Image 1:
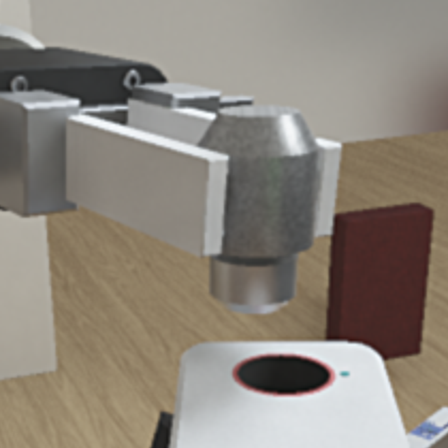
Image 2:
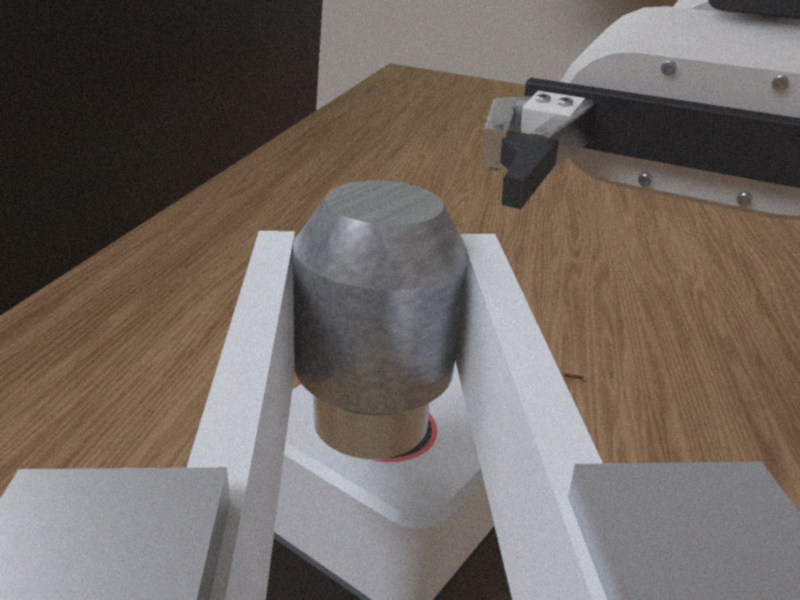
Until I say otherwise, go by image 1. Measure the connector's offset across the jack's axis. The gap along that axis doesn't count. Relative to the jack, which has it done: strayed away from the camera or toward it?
away

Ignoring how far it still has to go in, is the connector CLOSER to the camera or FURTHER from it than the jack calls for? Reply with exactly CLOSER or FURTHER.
FURTHER

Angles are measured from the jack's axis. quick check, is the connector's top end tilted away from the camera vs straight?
yes

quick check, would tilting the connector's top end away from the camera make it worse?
yes

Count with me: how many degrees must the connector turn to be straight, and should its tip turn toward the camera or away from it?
3 degrees, away from the camera.

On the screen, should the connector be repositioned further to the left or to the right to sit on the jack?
It should be repositioned further to the right.

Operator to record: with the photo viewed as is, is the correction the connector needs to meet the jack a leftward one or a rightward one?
Rightward

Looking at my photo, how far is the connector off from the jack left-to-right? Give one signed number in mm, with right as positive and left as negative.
-7.0 mm
